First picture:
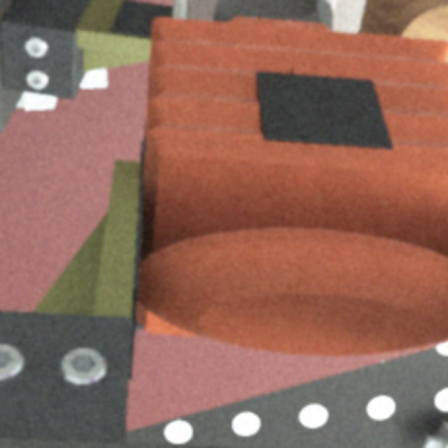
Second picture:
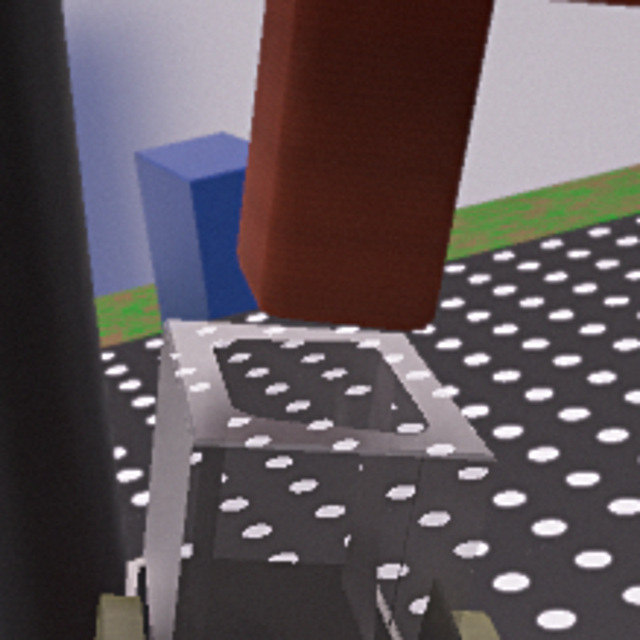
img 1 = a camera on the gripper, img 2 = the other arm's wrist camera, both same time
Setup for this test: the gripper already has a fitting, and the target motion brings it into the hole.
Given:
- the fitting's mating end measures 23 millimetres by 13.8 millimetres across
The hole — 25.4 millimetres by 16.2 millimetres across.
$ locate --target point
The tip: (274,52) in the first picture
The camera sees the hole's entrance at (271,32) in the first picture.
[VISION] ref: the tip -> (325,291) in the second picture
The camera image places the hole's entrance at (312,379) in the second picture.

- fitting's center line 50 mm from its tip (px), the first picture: (301,223)
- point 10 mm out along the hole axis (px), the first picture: (275,58)
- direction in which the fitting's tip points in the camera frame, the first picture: [-0.02, -0.66, 0.75]
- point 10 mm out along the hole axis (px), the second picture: (329,263)
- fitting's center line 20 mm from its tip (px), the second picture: (364,30)
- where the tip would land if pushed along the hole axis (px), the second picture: (312,379)
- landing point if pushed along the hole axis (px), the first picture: (271,32)
